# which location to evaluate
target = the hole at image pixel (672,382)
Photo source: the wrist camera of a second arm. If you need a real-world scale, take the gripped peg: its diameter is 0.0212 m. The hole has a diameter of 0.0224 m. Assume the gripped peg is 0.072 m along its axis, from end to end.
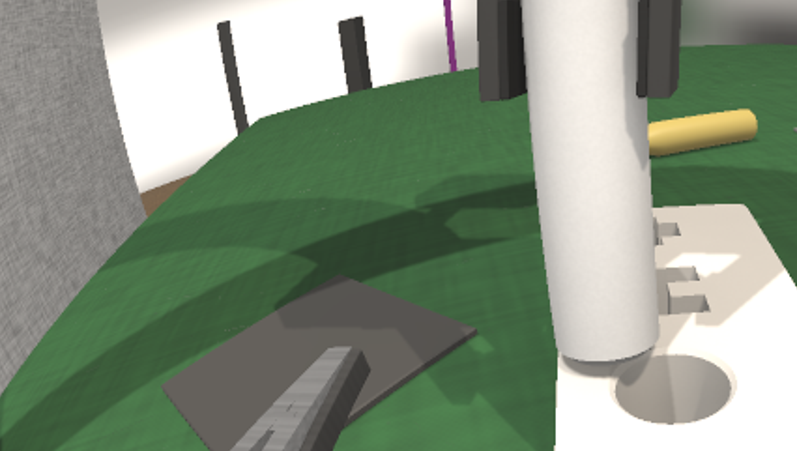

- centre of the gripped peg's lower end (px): (608, 346)
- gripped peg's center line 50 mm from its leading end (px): (587, 95)
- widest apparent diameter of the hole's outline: 117 px
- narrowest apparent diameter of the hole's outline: 70 px
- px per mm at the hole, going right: 5.2
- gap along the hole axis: 1.5 mm
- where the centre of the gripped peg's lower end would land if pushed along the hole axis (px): (609, 352)
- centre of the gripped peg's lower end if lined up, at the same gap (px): (672, 376)
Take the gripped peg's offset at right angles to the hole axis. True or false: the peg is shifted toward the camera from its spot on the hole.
False
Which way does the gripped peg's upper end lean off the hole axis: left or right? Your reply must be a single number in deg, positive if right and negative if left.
-1
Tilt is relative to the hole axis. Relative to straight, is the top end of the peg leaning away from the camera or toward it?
It leans 8 degrees away from the camera.
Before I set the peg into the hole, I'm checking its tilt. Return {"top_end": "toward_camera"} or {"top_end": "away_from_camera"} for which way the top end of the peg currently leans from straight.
{"top_end": "away_from_camera"}
